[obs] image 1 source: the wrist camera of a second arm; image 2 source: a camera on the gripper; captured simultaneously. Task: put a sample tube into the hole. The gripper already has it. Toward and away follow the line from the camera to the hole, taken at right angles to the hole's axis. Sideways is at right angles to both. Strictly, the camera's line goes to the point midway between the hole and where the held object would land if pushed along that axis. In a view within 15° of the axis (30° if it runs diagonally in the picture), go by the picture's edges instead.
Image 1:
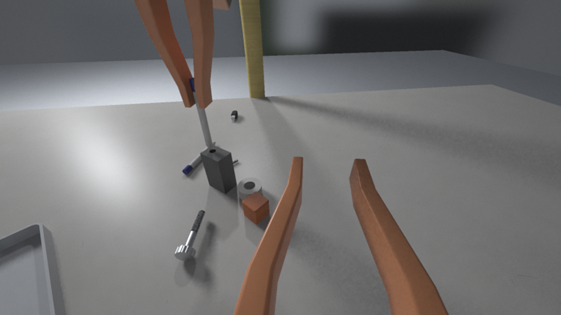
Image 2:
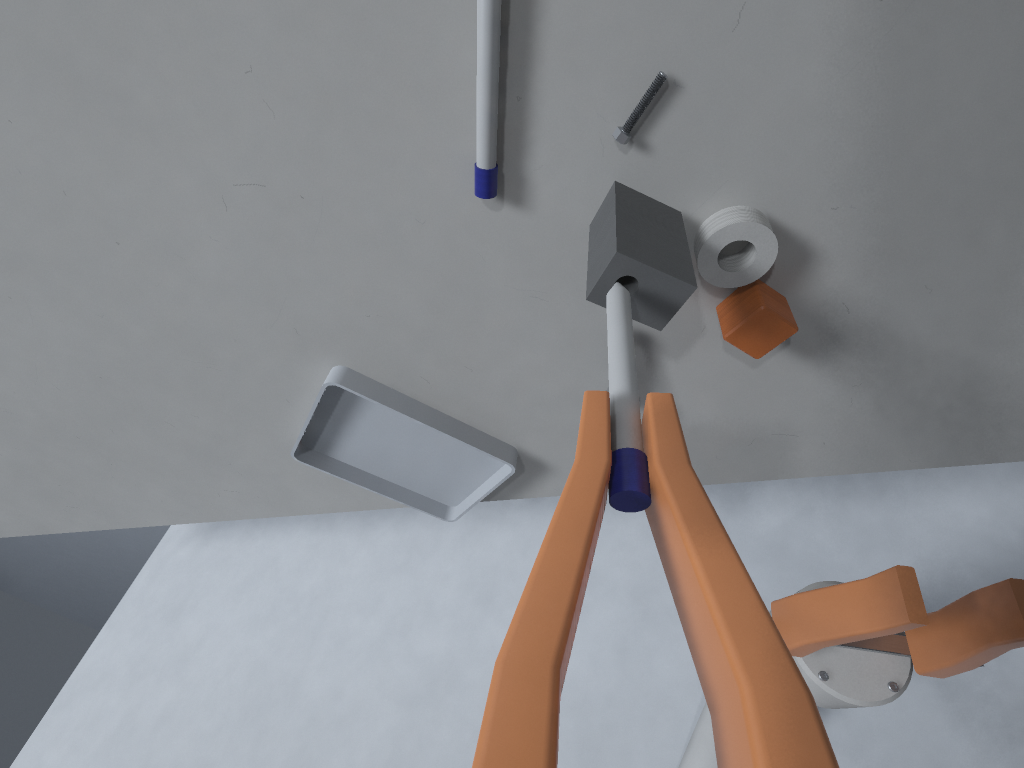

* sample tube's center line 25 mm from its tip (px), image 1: (206, 133)
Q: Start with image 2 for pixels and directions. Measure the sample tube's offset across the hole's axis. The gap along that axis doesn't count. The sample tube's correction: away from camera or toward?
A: Away from the camera.
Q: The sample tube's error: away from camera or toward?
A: Toward the camera.
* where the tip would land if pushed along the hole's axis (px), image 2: (617, 282)
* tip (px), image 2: (617, 284)
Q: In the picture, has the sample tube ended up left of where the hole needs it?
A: Yes
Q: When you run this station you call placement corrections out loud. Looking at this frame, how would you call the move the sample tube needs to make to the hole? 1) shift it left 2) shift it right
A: 2
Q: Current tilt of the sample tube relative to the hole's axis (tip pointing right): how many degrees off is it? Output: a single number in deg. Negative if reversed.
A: -1.1
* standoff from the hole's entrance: 1.3 mm
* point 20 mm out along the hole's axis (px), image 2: (627, 319)
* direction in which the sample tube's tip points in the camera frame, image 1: [-0.01, 0.80, 0.60]
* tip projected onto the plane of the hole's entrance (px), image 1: (210, 150)
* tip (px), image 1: (210, 149)
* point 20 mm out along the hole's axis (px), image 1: (209, 138)
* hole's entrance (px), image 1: (212, 151)
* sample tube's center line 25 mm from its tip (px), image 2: (619, 327)
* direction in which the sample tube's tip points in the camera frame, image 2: [0.11, -0.72, 0.68]
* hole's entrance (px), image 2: (626, 286)
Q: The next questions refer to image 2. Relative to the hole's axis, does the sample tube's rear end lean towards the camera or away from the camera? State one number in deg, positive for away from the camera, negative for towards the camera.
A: +0.4
